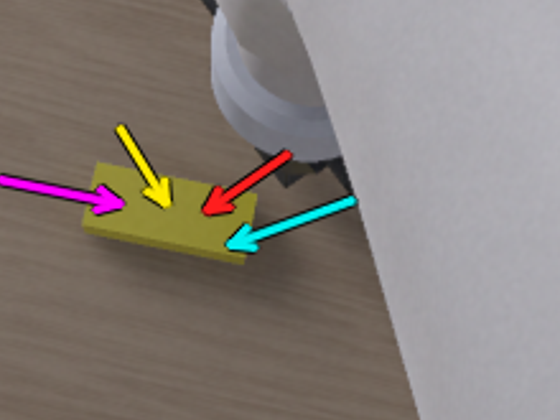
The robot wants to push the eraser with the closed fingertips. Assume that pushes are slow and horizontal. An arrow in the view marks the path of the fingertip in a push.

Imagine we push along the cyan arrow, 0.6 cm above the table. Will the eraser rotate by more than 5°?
Yes
